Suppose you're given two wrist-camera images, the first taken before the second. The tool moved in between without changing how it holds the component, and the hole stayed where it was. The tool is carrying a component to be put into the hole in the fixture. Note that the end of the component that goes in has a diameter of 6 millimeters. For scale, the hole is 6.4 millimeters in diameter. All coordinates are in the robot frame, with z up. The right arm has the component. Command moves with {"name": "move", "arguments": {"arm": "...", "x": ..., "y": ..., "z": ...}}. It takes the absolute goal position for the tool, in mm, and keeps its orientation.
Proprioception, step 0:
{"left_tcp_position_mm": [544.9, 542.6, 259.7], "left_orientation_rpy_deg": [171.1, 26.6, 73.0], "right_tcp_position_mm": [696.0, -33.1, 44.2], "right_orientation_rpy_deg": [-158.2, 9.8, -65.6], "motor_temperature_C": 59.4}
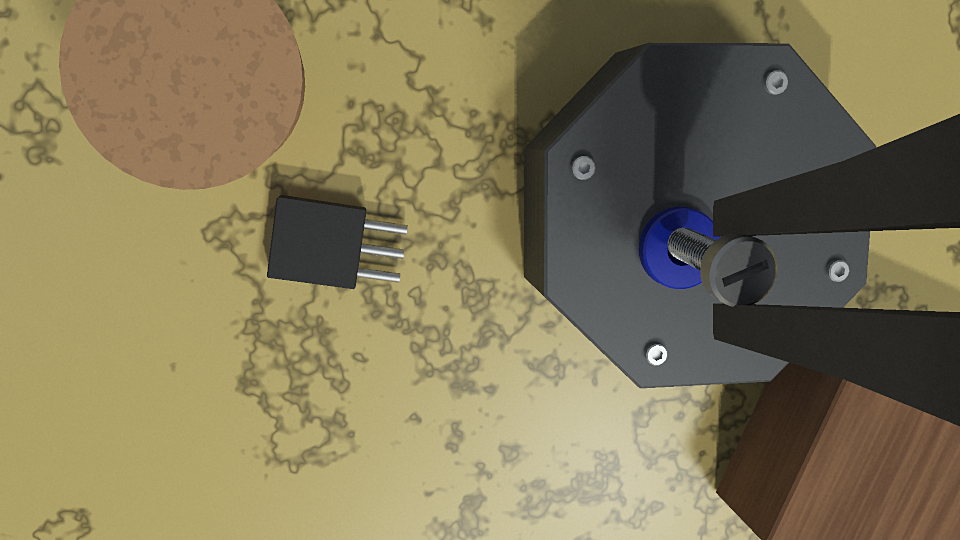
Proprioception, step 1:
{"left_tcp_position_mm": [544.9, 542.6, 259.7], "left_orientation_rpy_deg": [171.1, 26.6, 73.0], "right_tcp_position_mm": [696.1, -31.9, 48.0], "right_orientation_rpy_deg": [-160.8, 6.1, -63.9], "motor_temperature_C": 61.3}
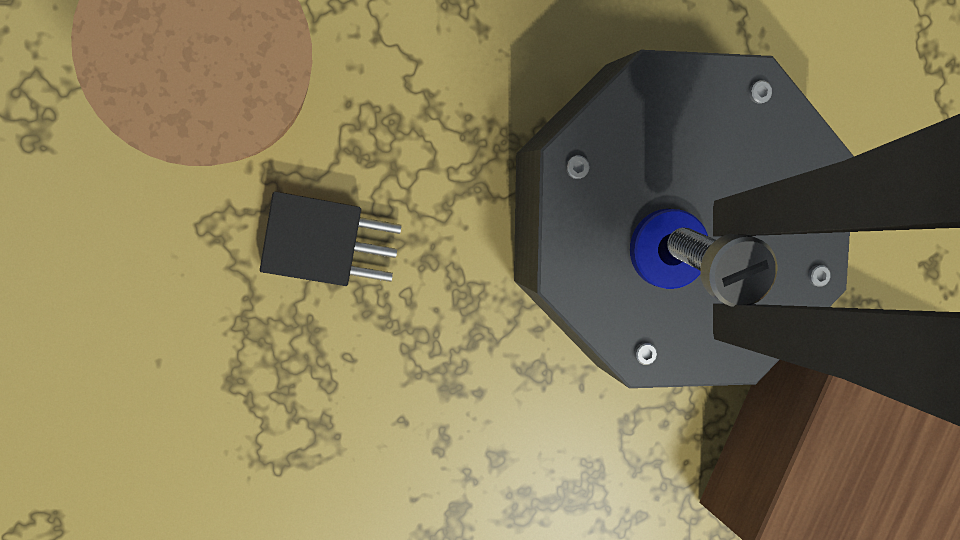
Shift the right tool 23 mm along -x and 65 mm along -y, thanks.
{"name": "move", "arguments": {"arm": "right", "x": 673.1, "y": -96.9, "z": 48.0}}

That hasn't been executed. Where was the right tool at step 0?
[696.0, -33.1, 44.2]
